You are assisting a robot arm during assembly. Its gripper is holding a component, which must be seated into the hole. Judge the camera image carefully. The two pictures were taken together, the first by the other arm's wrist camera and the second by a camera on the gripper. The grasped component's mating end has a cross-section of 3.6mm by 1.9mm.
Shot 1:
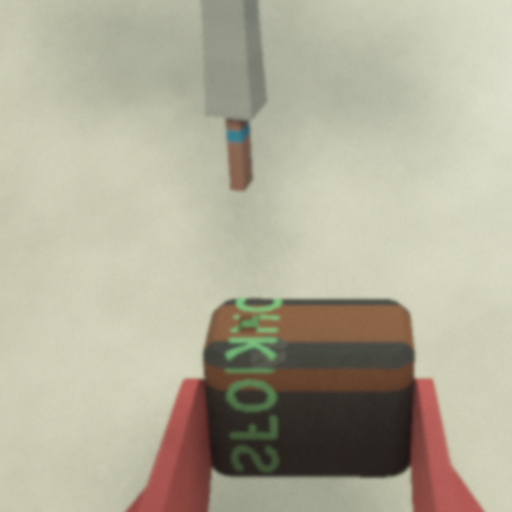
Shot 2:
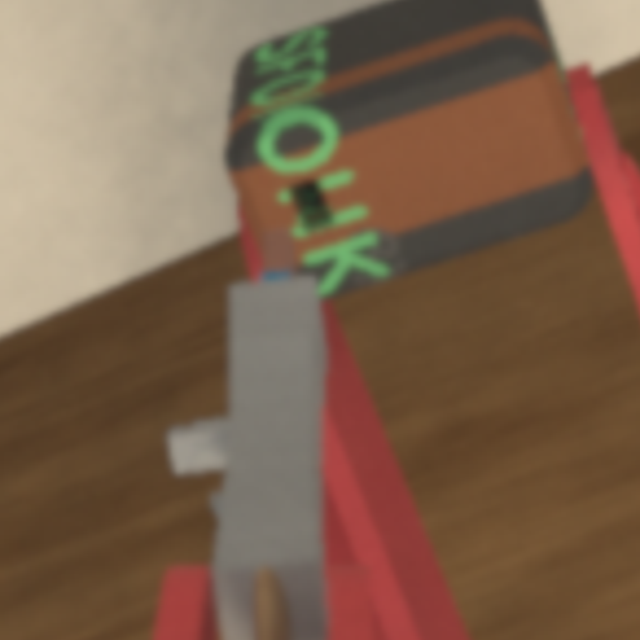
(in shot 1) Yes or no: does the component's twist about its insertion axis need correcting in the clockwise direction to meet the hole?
No
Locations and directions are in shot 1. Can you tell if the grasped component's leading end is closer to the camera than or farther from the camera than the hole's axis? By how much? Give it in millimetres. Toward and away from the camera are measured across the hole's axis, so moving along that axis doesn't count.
farther, 4.6 mm
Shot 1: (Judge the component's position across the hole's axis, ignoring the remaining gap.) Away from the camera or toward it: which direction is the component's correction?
Toward the camera.
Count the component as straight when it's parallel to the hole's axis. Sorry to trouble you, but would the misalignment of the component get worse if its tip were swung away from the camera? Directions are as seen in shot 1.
Yes
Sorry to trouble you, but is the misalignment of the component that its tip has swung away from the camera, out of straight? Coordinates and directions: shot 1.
Yes
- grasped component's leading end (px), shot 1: (241, 185)
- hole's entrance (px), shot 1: (248, 322)
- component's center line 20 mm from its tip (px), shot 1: (231, 25)
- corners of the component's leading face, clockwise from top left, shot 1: (239, 178), (253, 180), (244, 192), (229, 190)
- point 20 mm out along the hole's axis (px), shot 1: (240, 178)
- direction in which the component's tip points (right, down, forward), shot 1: [0.00, 0.85, 0.52]
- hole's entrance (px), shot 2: (311, 205)
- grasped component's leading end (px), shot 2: (280, 250)
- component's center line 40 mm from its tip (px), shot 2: (272, 586)
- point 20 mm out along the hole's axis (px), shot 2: (307, 321)
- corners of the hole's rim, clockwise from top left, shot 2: (287, 187), (316, 177), (335, 223), (305, 233)
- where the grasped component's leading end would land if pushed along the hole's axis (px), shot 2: (285, 156)
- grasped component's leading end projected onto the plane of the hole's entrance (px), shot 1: (248, 305)
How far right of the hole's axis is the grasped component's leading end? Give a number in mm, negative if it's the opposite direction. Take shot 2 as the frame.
-2.1
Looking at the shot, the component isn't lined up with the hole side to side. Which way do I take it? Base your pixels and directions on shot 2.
Right
